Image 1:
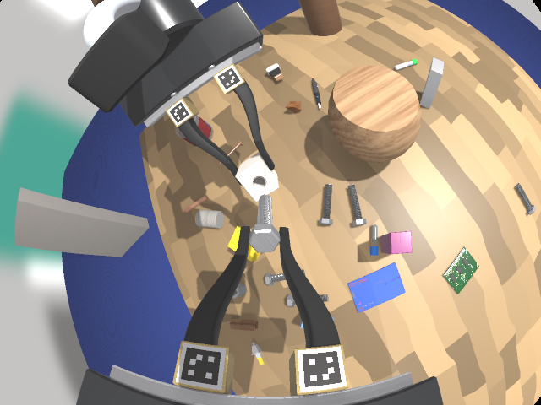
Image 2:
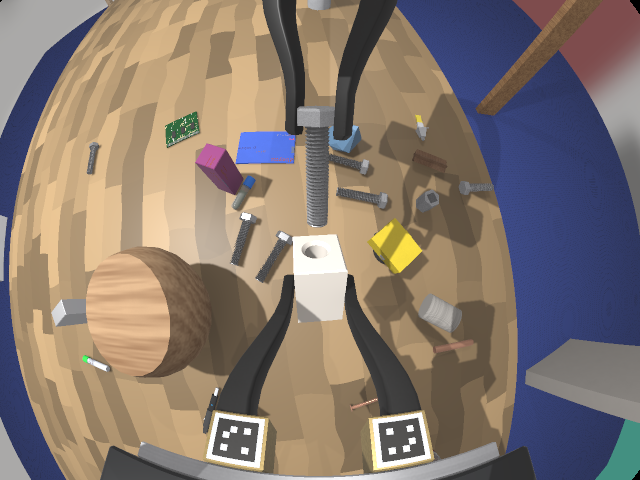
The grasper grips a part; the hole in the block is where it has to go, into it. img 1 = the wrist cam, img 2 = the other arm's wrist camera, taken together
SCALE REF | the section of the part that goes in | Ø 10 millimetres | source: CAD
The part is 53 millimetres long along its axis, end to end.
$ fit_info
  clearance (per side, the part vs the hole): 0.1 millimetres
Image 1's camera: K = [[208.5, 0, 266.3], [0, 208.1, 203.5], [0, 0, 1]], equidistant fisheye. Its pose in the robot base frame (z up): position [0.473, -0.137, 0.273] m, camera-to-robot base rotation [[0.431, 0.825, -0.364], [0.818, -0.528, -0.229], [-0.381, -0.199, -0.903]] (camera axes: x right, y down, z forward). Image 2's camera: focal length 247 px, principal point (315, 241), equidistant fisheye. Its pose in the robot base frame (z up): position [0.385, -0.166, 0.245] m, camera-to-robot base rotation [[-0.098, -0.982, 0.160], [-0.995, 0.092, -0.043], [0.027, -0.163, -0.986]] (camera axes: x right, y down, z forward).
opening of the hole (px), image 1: (259, 184)
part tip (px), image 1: (265, 199)
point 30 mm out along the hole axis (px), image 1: (257, 201)
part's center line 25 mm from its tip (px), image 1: (264, 216)
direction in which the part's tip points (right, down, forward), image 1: [0.01, -0.46, 0.89]
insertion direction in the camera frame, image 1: [0.01, -0.46, 0.89]
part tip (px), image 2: (317, 222)
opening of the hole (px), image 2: (316, 249)
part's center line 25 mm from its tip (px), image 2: (317, 172)
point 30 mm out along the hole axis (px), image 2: (316, 187)
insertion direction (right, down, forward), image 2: [0.00, 0.81, 0.59]
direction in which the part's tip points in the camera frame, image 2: [0.00, 0.81, 0.59]
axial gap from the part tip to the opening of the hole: 7.5 mm
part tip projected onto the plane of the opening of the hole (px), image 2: (317, 235)
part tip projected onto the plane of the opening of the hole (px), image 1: (265, 195)

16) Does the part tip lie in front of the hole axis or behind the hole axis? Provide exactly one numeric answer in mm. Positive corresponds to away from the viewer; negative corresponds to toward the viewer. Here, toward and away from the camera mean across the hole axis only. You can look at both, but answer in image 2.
+10.8

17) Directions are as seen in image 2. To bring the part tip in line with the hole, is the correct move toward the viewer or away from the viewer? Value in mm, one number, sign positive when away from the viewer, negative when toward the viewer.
-10.8
